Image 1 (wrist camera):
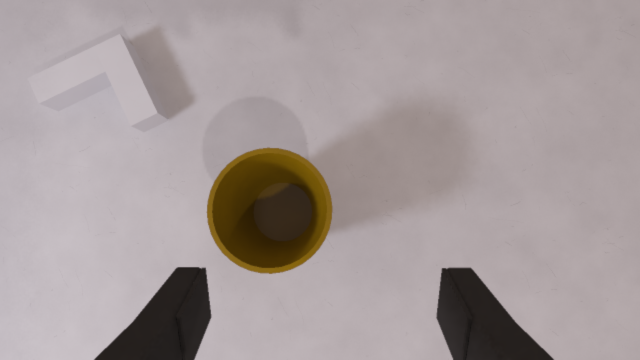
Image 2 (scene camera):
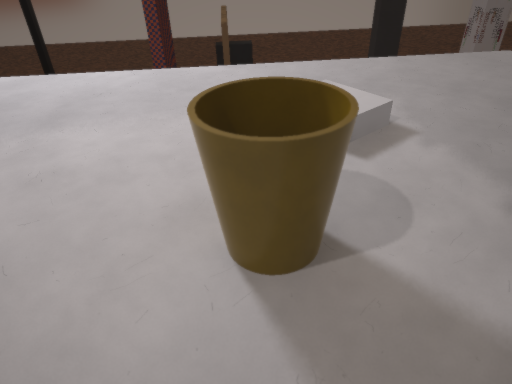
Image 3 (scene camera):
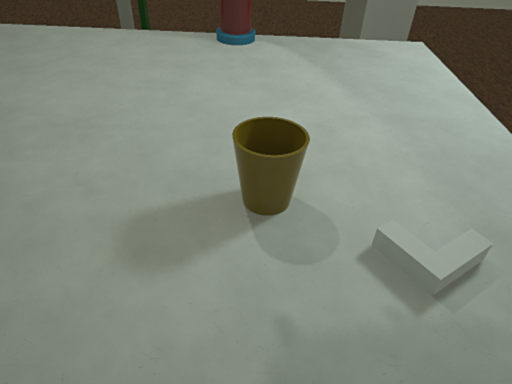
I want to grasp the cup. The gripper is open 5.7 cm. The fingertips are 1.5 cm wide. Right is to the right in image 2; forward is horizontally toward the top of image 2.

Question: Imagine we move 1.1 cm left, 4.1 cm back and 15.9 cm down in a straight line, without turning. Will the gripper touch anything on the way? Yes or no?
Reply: No
